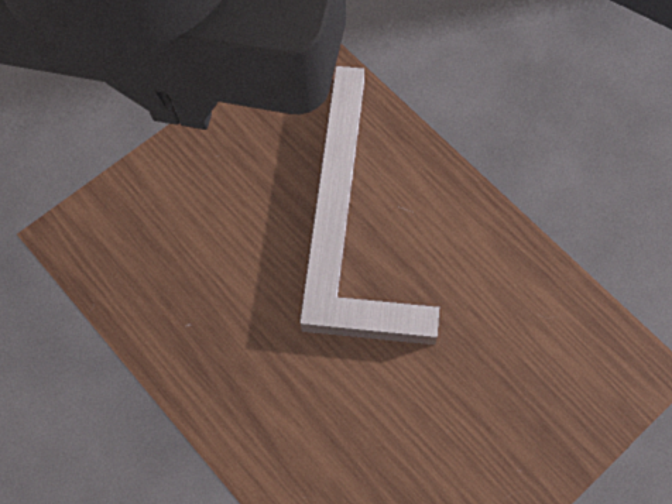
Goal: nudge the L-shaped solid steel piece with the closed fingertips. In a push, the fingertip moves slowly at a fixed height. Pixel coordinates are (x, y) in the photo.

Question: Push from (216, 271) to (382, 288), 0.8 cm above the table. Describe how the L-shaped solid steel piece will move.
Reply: It slides, and turns counterclockwise by about 30° (seen from above).
